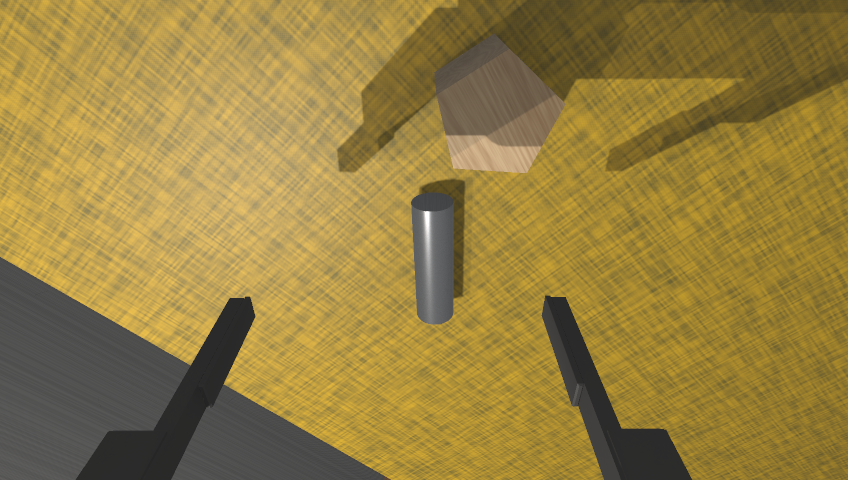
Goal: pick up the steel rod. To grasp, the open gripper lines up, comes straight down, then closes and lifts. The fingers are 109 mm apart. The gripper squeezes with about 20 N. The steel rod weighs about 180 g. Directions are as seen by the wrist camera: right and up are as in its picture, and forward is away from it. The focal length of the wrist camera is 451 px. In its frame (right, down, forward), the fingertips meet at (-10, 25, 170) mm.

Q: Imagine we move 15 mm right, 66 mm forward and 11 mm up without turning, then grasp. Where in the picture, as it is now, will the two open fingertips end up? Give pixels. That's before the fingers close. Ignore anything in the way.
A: (330, 266) and (538, 265)

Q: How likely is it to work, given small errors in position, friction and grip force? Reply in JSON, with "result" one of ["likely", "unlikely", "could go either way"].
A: {"result": "could go either way"}

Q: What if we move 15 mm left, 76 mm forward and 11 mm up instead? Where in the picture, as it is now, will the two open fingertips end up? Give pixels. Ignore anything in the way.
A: (278, 265) and (477, 264)

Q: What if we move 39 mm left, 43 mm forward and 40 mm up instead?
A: (205, 208) and (437, 207)
